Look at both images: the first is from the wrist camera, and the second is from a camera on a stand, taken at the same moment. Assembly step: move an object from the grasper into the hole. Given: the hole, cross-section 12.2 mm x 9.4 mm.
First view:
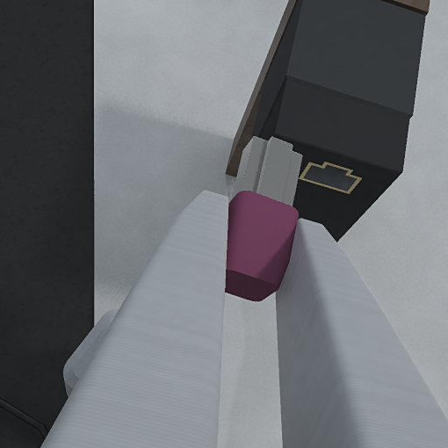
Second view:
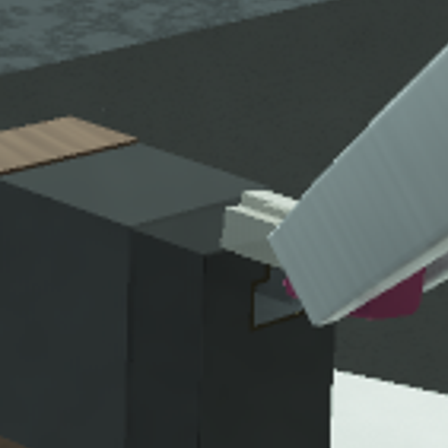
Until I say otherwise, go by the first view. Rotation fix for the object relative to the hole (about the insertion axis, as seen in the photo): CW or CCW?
CCW
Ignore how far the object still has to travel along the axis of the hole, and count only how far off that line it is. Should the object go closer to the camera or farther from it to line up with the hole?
Farther
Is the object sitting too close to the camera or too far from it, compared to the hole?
Too close
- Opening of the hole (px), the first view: (329, 178)
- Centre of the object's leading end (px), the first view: (272, 151)
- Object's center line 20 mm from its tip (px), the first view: (254, 232)
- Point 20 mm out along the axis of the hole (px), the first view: (317, 248)
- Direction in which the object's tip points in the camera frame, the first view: [0.21, -0.90, 0.38]
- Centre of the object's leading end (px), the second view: (247, 224)
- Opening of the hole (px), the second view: (279, 297)
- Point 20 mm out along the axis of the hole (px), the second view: (368, 330)
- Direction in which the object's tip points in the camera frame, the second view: [-0.80, -0.28, 0.53]
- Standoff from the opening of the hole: 0.0100 m
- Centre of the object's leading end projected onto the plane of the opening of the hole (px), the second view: (203, 208)
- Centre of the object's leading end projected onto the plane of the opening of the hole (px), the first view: (281, 114)
